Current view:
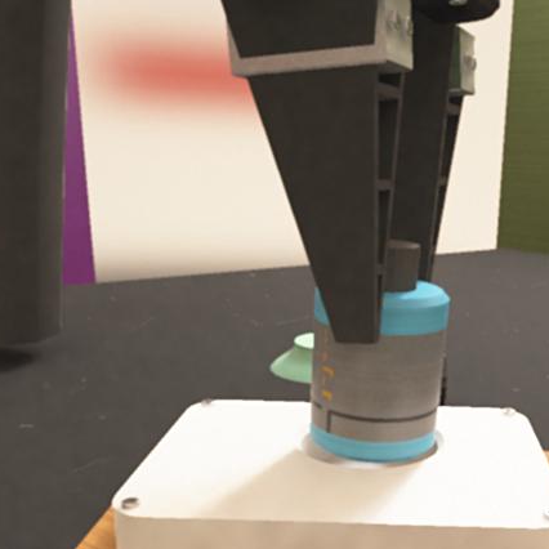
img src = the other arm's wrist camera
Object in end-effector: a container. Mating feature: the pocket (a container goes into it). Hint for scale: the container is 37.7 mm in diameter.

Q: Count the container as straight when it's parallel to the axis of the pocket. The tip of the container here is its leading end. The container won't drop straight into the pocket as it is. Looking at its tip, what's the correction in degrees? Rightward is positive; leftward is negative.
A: +2.6°

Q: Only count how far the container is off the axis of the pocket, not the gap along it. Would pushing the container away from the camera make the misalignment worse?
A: No

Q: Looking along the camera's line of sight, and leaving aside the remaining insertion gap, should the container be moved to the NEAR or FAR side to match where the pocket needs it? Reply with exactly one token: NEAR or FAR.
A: FAR

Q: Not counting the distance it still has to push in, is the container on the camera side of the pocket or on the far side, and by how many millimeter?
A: On the camera side, 5.4 mm.

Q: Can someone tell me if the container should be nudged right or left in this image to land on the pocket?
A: It should be nudged left.

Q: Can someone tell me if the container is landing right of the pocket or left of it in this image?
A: It's landing right of it.
